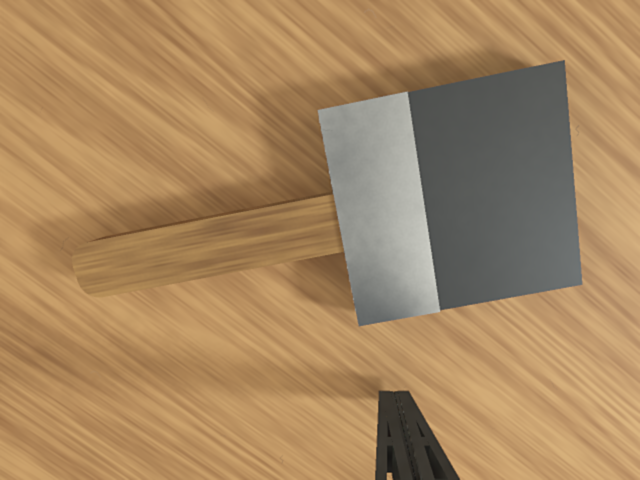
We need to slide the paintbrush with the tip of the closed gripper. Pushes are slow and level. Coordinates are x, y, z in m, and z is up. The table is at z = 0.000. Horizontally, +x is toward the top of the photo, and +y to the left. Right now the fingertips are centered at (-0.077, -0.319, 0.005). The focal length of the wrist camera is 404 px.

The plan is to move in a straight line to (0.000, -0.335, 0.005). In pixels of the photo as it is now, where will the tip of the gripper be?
(454, 178)

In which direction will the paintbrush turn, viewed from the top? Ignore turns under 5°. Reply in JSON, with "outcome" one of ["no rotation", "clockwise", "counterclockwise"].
{"outcome": "counterclockwise"}
